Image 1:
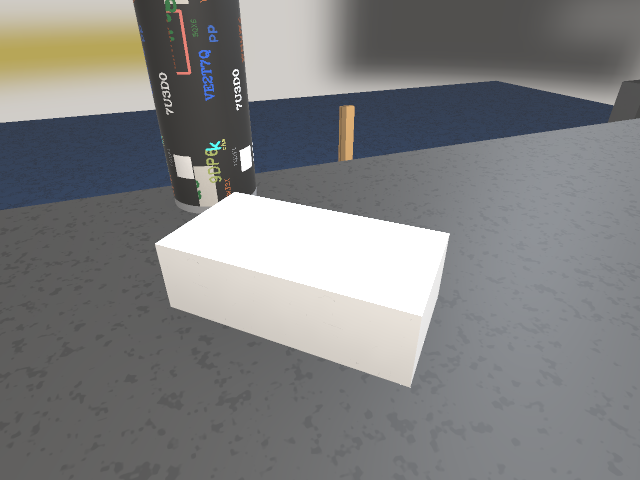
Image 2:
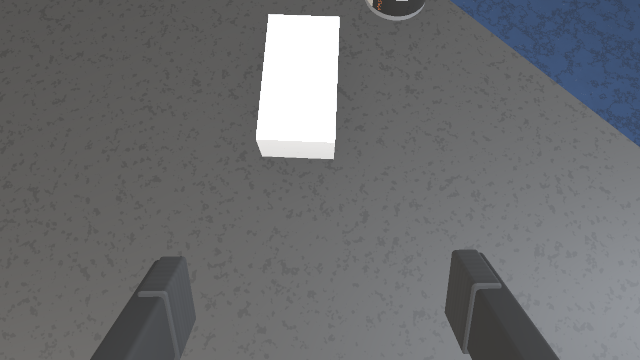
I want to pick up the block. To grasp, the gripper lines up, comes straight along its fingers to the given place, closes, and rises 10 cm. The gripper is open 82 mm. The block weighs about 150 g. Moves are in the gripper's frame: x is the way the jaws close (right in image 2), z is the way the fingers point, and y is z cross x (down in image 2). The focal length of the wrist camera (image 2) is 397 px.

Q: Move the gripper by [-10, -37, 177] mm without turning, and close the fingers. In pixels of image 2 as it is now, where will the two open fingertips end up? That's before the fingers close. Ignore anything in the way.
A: [241, 86] and [359, 83]

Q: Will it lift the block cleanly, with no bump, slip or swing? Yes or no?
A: Yes

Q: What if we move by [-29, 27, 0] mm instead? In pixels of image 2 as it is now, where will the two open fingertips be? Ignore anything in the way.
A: [119, 354] and [357, 348]

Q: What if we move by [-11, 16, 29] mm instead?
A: [189, 276] and [393, 271]

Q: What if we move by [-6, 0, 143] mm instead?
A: [245, 151] and [370, 148]

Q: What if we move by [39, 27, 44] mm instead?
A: [314, 274] and [496, 270]

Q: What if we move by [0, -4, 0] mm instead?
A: [190, 278] and [448, 272]

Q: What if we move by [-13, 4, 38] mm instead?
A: [188, 239] and [387, 234]

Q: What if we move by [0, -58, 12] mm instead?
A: [175, 99] and [455, 93]

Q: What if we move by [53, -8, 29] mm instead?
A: [348, 218] and [563, 213]
